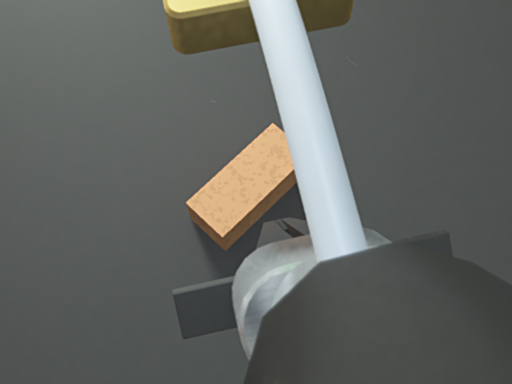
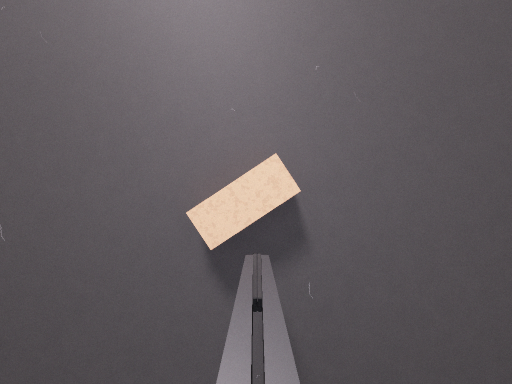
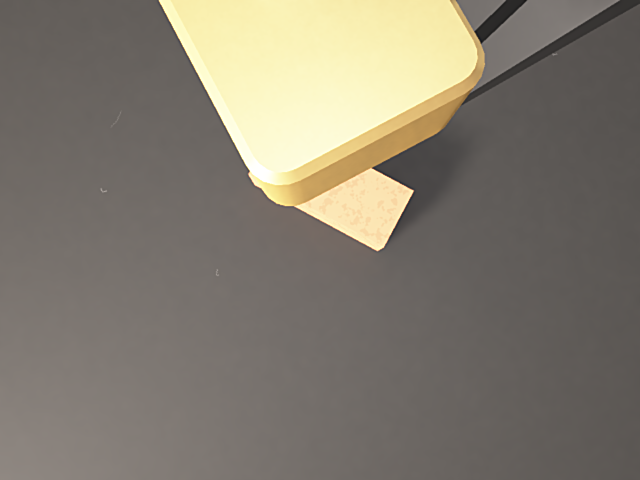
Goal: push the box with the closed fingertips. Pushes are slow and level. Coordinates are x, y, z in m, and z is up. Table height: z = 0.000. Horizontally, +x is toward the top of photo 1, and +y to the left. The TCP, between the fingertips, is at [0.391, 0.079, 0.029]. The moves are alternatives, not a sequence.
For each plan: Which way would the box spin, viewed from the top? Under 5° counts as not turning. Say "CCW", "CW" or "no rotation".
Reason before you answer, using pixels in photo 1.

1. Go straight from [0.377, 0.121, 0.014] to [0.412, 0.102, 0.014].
Center of mass: [249, 186]
Path: [201, 265] to [237, 205]
The line of the push goes through the center of mass.
That leaves almost no lever to turn it.
Answer: no rotation

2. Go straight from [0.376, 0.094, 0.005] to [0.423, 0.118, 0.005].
Center of mass: [249, 186]
Path: [251, 271] to [211, 193]
Looking along the push, its line passes 0.021 m left of the center of mass.
Pushing on the left turns it clockwise.
Answer: CW

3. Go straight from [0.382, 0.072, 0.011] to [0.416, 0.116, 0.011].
Center of mass: [249, 186]
Path: [290, 257] to [212, 200]
Looking along the push, its line passes 0.019 m left of the center of mass.
Pushing on the left turns it clockwise.
Answer: CW
